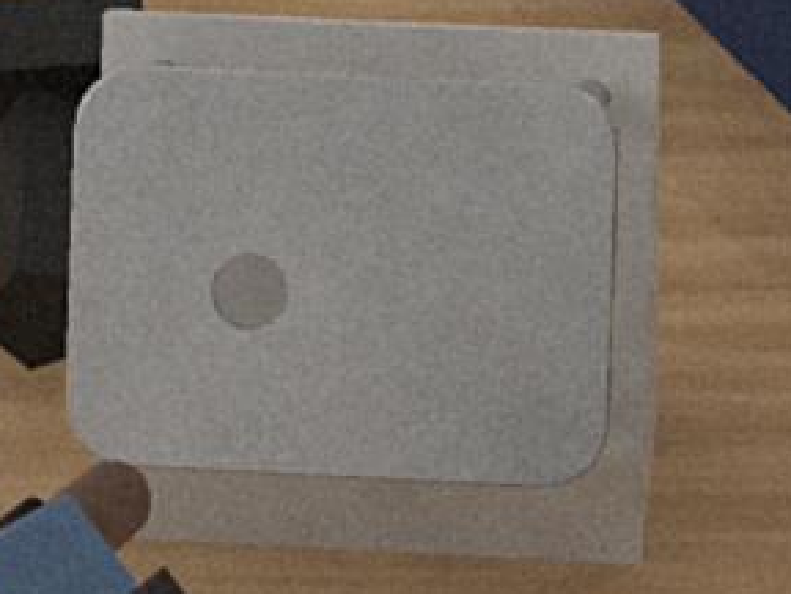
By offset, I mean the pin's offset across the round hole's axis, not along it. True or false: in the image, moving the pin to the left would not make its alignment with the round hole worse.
True

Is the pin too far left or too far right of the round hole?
right

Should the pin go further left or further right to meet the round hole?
left

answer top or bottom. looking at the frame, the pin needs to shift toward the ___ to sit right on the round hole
top
